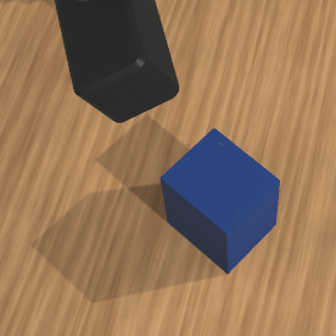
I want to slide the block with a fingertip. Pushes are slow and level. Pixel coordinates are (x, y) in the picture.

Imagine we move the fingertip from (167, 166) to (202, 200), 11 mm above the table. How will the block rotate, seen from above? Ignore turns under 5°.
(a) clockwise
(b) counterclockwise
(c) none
c
